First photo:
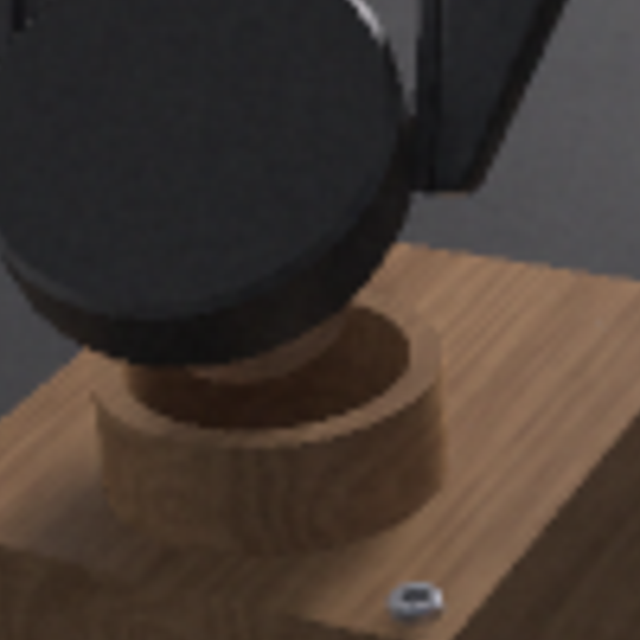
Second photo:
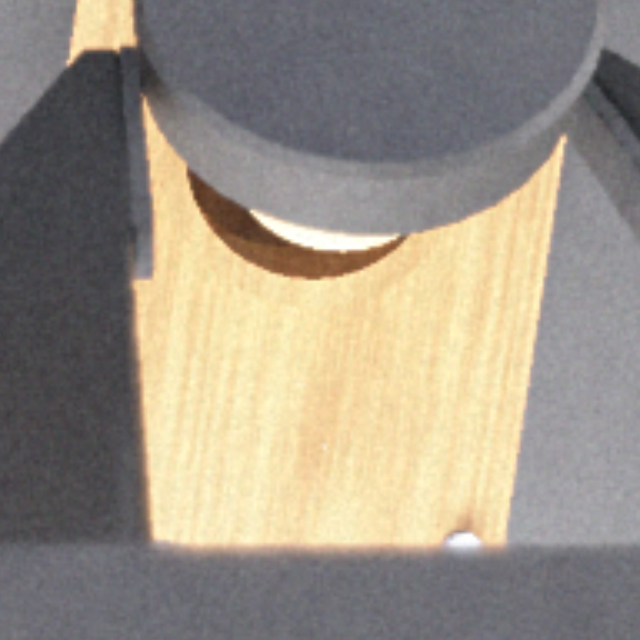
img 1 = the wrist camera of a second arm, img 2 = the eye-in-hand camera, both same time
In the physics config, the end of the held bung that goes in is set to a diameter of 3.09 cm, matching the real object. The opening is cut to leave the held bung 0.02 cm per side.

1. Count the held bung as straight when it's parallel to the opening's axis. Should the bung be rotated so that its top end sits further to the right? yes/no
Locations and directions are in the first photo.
yes

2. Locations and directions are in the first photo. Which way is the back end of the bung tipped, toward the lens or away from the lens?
Toward the lens

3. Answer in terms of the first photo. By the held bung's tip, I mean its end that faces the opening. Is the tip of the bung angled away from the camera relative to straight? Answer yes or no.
yes

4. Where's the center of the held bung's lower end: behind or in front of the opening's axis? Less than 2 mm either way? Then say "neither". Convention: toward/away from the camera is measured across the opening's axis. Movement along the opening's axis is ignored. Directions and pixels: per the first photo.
neither
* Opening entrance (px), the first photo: (266, 359)
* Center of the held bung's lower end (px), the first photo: (250, 282)
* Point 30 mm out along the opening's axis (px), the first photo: (243, 103)
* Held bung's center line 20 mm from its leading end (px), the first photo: (207, 186)
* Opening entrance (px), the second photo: (311, 153)
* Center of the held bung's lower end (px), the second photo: (332, 157)
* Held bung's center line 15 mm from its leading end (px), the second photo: (344, 83)
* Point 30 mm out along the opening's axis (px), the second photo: (356, 169)
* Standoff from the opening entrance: 9 mm
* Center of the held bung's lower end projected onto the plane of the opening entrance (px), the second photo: (320, 153)
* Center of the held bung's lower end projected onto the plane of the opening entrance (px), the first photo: (256, 358)
